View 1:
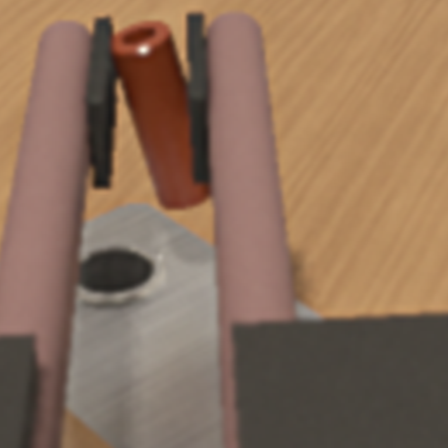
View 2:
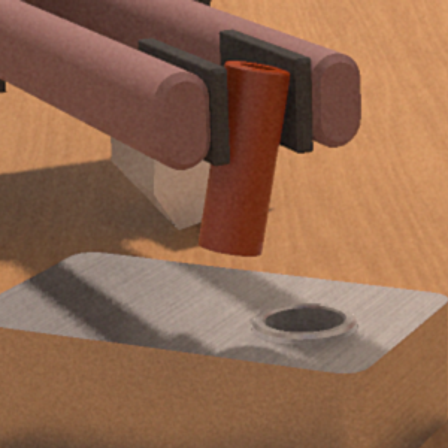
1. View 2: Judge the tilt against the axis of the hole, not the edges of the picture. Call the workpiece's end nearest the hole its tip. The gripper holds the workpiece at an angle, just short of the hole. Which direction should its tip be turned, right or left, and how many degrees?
Right, 11 degrees
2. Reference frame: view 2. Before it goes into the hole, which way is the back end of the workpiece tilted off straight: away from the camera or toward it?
The back end is tilted 6° away from the camera.
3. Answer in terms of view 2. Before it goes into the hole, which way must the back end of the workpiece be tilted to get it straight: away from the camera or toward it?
The back end must be tilted 6° toward the camera.
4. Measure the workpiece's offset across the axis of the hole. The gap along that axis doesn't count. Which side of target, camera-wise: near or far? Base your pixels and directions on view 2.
Near.
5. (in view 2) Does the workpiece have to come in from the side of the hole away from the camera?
No
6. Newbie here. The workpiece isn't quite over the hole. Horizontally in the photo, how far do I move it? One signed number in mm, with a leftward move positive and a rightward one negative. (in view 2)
-8.3 mm
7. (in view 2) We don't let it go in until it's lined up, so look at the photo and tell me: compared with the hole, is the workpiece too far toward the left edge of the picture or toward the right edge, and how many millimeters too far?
Toward the left edge, 8.3 mm
